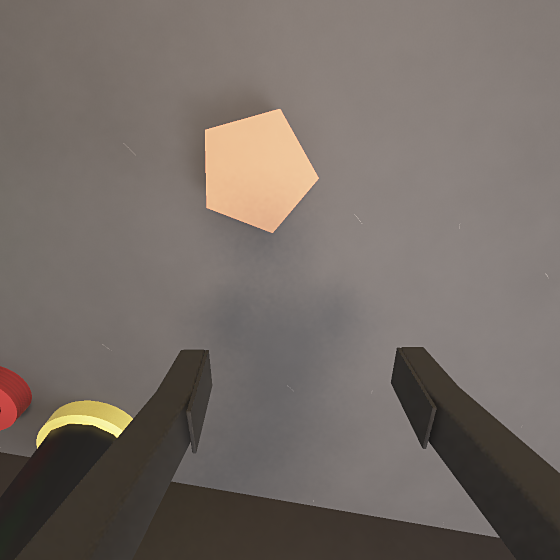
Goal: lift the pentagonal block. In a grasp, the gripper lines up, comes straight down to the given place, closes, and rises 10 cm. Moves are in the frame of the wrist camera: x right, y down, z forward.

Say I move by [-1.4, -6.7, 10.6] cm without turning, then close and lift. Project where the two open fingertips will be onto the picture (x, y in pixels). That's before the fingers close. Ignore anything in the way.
[224, 222] and [317, 222]

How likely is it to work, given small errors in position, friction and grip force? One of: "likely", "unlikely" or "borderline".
unlikely
